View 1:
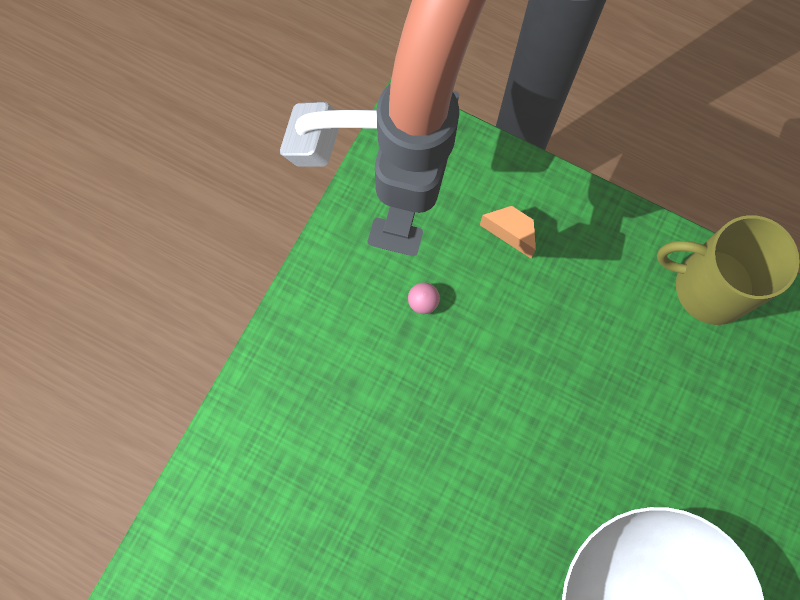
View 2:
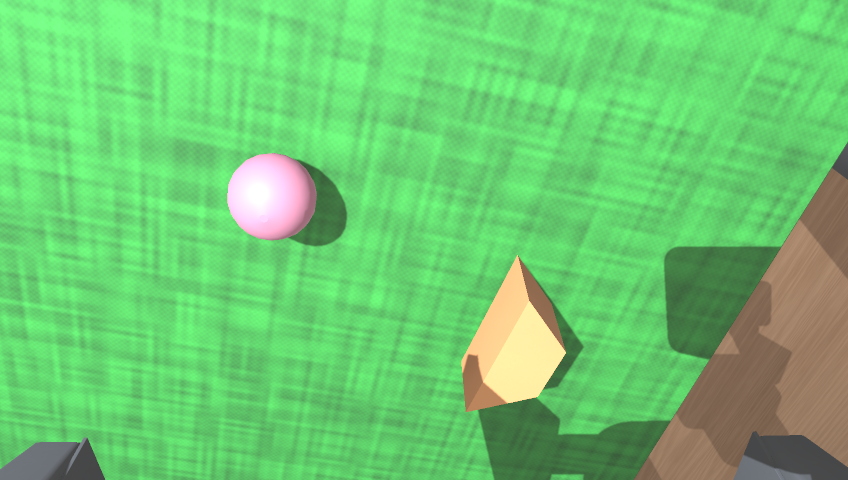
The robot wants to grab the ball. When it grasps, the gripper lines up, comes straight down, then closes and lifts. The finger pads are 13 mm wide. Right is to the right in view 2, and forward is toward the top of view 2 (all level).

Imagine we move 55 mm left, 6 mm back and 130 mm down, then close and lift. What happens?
The fingers miss it, and close on air.
